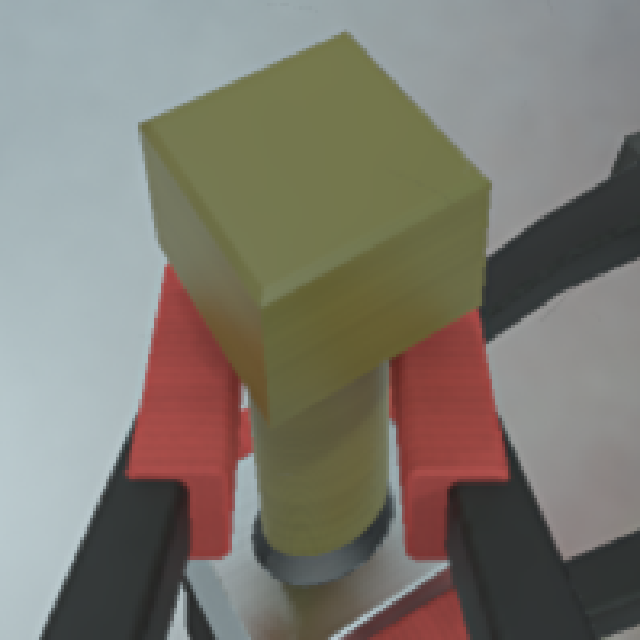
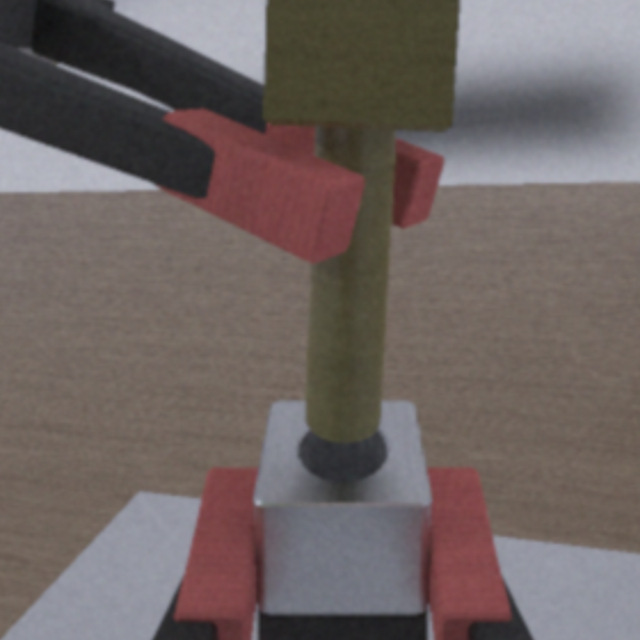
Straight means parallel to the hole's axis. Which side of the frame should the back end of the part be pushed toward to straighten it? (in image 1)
Right

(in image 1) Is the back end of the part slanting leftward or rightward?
It slants leftward.

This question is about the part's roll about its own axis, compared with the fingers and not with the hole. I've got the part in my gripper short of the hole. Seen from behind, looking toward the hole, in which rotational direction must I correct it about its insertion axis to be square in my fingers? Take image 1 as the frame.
Clockwise
